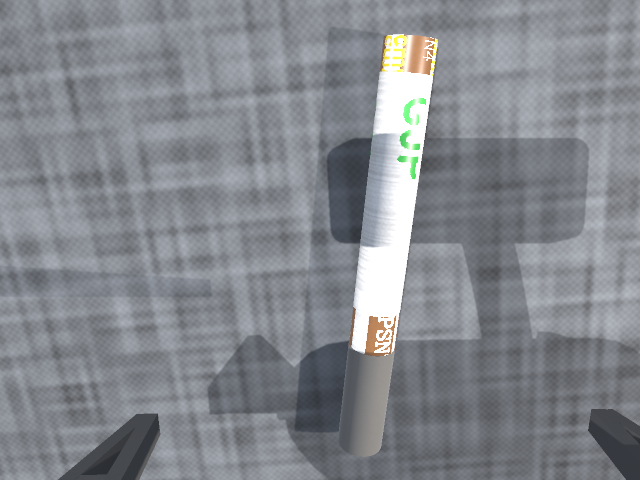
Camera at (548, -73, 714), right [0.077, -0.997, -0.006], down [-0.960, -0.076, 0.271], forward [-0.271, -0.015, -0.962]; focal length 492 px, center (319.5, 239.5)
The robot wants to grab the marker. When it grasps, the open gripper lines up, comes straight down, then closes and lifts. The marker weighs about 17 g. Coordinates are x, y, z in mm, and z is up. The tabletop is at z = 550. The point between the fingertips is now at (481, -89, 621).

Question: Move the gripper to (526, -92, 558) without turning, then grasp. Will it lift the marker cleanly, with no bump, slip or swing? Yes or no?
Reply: Yes

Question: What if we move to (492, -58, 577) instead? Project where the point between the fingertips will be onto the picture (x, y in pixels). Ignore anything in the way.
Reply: (259, 293)

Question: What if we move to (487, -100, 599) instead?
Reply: (407, 350)

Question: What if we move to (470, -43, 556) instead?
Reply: (219, 323)

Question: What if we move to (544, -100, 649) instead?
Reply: (532, 148)

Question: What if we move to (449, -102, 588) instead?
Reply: (392, 449)

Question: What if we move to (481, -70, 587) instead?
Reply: (295, 342)
